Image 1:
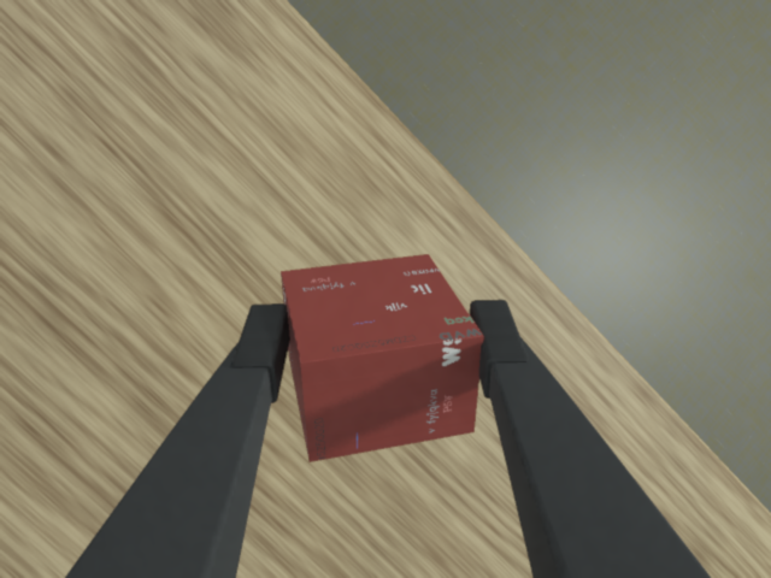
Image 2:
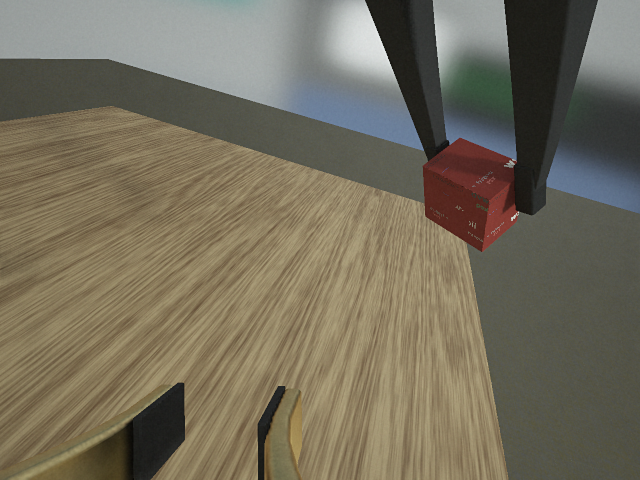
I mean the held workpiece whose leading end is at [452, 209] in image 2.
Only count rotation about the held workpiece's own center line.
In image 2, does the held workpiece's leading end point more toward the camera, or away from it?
Toward
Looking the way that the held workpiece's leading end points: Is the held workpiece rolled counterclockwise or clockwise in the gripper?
Counterclockwise
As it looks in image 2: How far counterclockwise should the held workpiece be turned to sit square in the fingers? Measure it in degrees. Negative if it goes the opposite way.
13
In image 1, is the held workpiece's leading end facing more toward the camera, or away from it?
Away
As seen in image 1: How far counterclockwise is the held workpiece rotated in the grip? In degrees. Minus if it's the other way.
13
